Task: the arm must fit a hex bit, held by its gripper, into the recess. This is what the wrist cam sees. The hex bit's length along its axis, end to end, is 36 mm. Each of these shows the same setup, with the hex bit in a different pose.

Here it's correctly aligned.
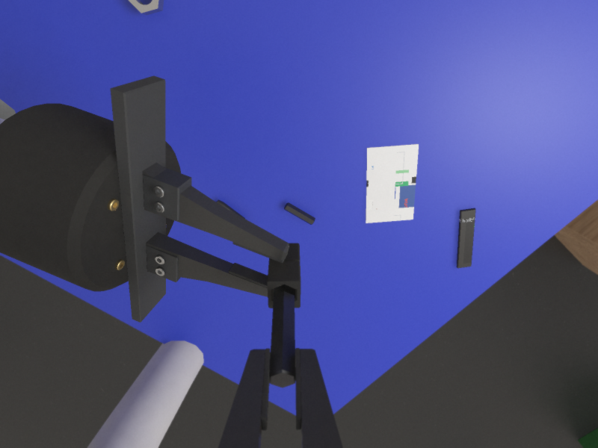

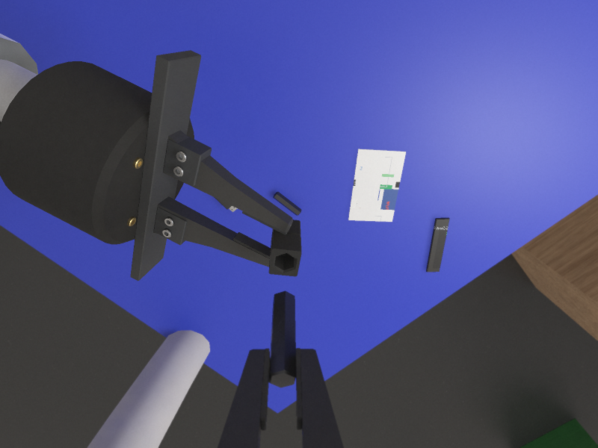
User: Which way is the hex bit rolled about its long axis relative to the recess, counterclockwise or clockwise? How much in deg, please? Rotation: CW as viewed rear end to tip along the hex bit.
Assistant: 0°

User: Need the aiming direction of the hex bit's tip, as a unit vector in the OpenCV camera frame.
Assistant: [-0.02, -0.56, 0.83]
